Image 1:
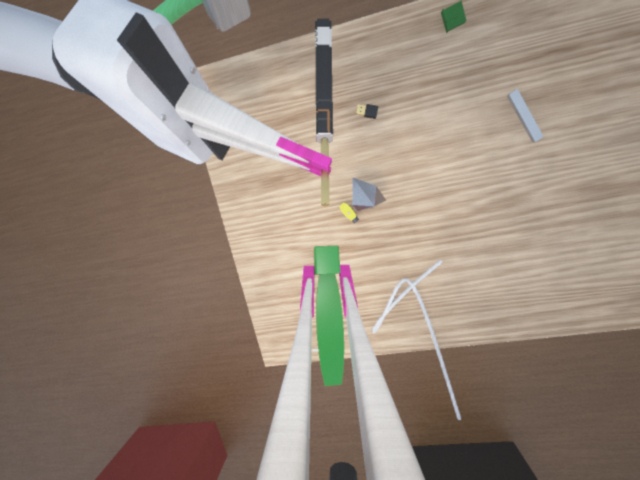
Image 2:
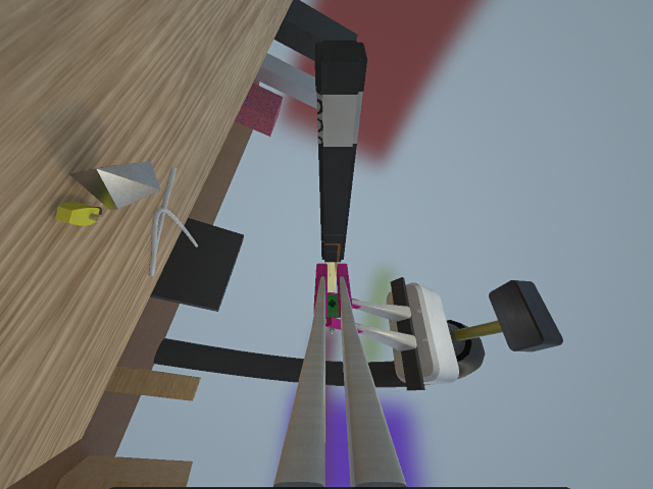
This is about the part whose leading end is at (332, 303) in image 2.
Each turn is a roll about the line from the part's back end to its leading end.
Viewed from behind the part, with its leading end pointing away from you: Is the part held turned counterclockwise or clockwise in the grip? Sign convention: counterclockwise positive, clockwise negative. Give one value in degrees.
-5

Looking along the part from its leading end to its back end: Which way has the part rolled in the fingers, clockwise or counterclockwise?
Counterclockwise

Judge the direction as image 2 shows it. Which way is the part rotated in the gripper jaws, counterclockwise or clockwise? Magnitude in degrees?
Counterclockwise, 5°

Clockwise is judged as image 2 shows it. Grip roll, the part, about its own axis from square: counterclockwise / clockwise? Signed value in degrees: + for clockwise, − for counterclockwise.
-5
